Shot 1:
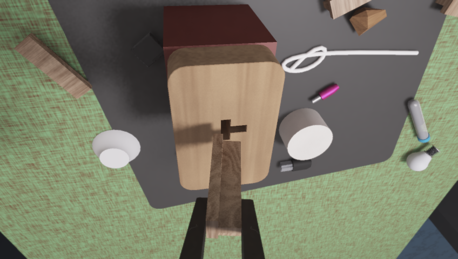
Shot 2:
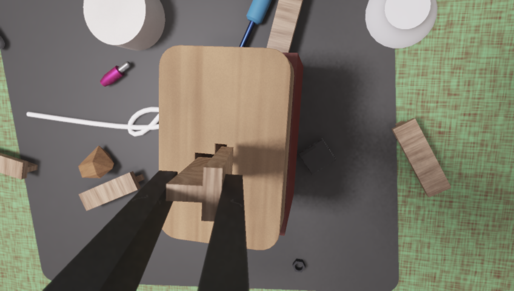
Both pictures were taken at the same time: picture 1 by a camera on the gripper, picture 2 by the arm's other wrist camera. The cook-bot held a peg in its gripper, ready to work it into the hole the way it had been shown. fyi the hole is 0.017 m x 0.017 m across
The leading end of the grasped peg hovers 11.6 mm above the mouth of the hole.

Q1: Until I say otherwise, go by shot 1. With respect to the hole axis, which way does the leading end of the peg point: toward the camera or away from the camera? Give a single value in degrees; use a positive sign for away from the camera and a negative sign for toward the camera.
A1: -1
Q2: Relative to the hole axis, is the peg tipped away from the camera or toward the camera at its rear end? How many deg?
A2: Away, 1°
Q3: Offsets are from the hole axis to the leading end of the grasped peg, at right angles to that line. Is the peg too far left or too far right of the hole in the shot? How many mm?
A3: Left, 6.5 mm
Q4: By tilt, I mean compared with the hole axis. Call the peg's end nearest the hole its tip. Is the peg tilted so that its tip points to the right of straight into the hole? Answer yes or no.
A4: yes
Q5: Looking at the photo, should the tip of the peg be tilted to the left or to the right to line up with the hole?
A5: To the left.
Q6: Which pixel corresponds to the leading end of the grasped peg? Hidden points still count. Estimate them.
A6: (227, 143)
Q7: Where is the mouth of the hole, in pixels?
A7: (233, 129)
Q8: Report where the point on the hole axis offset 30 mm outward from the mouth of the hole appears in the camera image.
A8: (243, 162)
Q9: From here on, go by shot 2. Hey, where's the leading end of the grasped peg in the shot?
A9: (215, 163)
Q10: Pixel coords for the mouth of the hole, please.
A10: (210, 159)
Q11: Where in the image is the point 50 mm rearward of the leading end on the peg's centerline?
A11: (197, 188)
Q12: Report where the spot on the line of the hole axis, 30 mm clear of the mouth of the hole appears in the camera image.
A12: (187, 173)
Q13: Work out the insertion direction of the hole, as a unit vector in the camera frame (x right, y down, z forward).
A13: [0.18, -0.15, 0.97]
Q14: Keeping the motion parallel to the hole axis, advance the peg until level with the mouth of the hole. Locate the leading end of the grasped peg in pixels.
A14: (222, 158)
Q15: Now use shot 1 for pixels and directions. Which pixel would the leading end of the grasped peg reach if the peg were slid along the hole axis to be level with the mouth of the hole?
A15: (224, 131)
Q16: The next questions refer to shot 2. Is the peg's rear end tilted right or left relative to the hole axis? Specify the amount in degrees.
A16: Right, 11°
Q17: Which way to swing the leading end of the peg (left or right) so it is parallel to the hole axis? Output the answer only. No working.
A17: Right
